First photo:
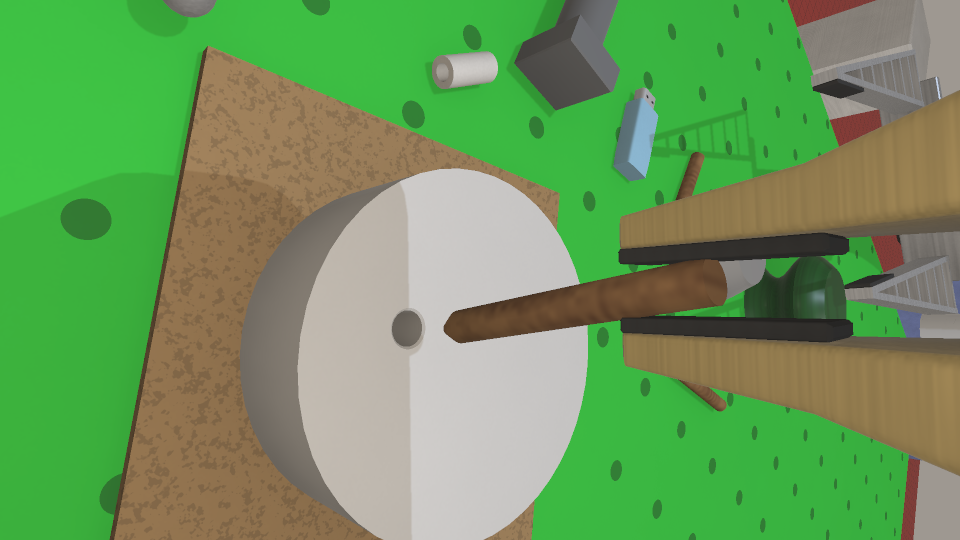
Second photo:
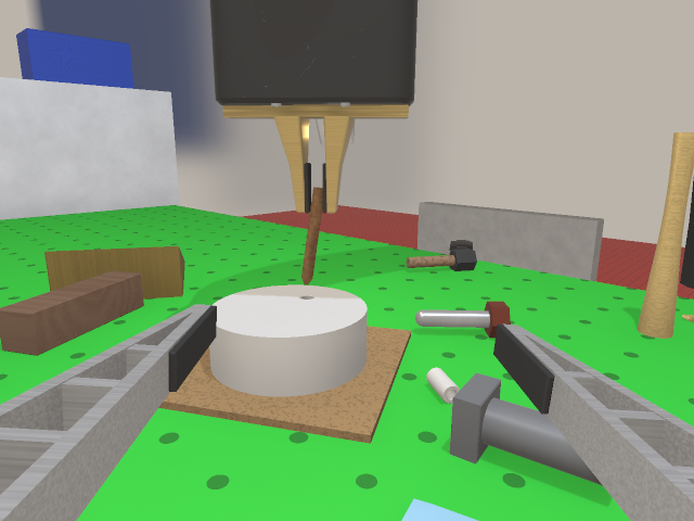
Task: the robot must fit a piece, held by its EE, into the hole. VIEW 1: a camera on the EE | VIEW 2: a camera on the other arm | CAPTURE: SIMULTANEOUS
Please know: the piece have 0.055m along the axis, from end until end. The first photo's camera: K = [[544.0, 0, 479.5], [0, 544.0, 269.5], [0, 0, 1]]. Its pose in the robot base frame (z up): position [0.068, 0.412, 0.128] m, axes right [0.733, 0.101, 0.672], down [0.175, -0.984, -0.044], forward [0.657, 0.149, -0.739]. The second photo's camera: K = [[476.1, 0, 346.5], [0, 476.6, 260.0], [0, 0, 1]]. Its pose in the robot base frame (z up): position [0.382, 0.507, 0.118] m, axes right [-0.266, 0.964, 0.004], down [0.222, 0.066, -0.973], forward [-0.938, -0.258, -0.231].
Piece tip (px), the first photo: (448, 328)
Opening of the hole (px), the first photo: (408, 328)
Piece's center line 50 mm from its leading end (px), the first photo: (679, 287)
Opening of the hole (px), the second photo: (307, 297)
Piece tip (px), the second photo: (306, 284)
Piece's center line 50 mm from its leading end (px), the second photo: (318, 197)
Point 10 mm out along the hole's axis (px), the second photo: (307, 280)
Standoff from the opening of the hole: 9 mm
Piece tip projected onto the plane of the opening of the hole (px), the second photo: (306, 298)
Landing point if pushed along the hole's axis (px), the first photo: (422, 327)

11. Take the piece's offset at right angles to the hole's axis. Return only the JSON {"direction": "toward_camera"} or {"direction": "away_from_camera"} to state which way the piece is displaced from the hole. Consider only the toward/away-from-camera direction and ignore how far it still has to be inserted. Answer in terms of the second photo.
{"direction": "toward_camera"}

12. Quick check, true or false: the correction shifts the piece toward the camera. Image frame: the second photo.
False

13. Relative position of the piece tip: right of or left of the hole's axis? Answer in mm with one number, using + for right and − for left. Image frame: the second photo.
-1

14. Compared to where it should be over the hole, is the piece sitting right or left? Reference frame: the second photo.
left

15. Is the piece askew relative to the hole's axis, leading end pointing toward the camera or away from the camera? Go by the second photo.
Away

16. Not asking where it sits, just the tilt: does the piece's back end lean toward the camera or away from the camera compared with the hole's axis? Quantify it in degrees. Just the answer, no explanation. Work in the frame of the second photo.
Toward, 2°

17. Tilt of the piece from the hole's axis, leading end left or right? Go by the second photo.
Left

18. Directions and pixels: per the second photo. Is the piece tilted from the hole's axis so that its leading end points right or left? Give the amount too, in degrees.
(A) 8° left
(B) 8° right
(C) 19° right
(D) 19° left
A
